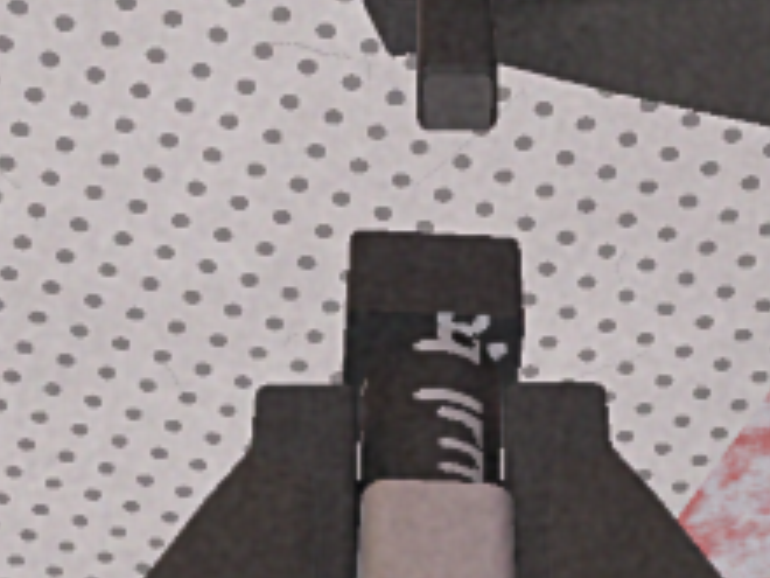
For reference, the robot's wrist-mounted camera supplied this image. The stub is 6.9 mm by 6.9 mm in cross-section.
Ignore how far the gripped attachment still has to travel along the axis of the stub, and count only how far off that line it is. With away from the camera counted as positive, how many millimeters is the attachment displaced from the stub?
-1.3 mm
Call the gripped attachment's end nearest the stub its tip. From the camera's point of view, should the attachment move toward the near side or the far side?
Toward the far side.
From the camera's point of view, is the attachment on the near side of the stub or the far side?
The near side.
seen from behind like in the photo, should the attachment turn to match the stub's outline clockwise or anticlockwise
anticlockwise
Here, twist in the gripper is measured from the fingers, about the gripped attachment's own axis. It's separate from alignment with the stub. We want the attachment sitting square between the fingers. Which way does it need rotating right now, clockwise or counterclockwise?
It needs rotating counterclockwise, by 4°.
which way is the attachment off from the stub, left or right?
left
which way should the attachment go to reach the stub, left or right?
right
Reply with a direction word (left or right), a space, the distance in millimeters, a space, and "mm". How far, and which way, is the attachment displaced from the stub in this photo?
left 2.4 mm
